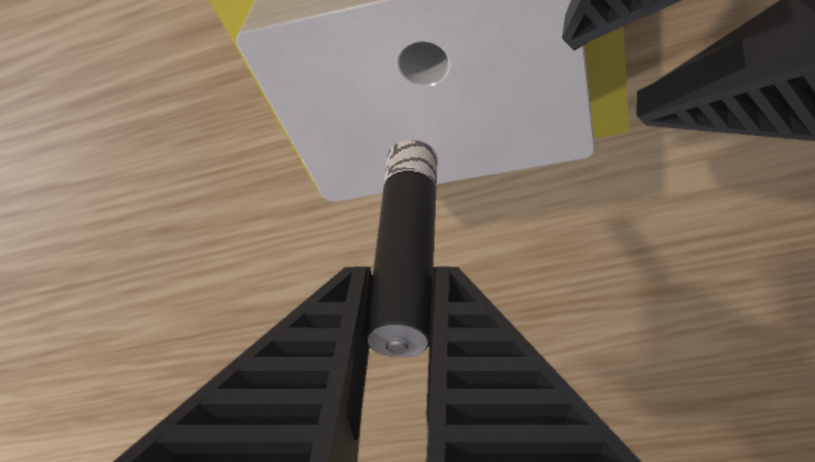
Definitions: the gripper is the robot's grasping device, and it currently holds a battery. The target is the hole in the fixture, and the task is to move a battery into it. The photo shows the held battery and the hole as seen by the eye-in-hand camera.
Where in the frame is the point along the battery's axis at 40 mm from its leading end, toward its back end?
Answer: (399,320)
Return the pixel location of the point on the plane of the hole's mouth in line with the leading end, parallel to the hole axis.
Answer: (420,65)
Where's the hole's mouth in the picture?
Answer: (423,64)
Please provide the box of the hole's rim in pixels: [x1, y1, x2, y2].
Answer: [399, 42, 448, 85]
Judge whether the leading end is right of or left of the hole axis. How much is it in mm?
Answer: Left, 0.9 mm
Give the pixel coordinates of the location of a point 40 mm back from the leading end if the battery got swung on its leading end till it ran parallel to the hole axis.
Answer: (398,320)
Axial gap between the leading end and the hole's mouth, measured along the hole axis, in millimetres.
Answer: 34.7 mm
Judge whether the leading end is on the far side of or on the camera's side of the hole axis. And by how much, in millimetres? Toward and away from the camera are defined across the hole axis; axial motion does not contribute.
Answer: Far side, 0.3 mm
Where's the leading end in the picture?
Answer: (412,157)
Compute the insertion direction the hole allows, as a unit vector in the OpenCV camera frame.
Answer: [0.00, -0.71, 0.70]
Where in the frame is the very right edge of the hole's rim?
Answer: (448,66)
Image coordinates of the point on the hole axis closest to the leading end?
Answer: (416,157)
